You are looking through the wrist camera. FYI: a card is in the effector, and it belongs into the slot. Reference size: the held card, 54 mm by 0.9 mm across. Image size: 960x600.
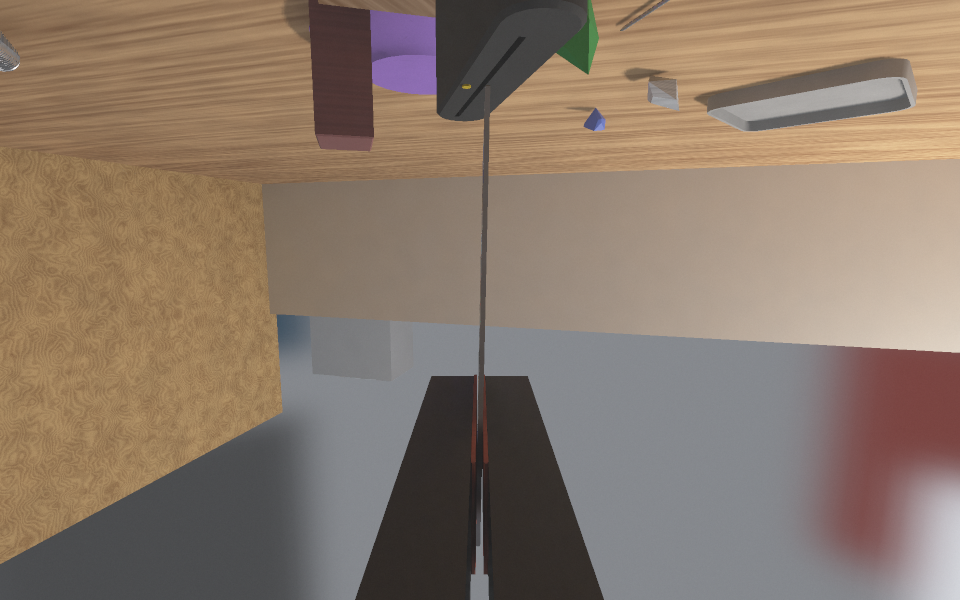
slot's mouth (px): [481, 86]
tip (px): [485, 126]
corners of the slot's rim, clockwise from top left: [516, 38], [524, 39], [459, 115], [455, 115]
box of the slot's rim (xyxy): [455, 38, 524, 115]
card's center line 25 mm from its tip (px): [483, 234]
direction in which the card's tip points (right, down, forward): [0.02, -0.99, -0.10]
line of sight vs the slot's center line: 73.1°
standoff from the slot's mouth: 8 mm
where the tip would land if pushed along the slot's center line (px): [485, 89]
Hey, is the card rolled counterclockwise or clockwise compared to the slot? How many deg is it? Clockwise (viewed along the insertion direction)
14.6° counterclockwise
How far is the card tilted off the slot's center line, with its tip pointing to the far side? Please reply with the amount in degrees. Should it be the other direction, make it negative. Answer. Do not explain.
2.2
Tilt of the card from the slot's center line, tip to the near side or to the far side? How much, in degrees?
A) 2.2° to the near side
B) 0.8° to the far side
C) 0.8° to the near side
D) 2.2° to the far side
D
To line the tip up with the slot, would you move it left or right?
left
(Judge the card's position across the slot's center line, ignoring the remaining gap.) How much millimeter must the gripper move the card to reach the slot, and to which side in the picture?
1 mm to the left
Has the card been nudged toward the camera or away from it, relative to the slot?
Away from it
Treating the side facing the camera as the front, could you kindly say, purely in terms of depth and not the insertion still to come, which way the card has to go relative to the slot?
Toward the front
